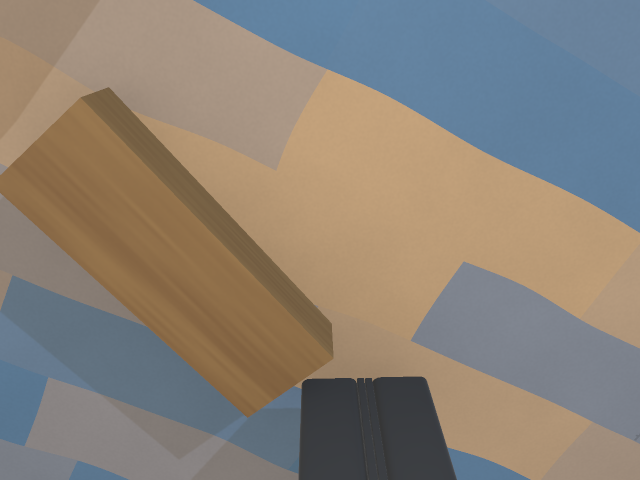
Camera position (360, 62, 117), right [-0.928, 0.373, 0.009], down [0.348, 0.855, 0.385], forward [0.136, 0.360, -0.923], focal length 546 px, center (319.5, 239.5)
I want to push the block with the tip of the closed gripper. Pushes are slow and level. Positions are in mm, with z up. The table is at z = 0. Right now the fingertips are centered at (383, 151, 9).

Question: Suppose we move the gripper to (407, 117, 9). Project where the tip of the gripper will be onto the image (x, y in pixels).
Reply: (217, 334)

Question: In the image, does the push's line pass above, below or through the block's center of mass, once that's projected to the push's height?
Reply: Below it

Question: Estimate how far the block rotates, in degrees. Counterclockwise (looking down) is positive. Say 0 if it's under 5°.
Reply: -19
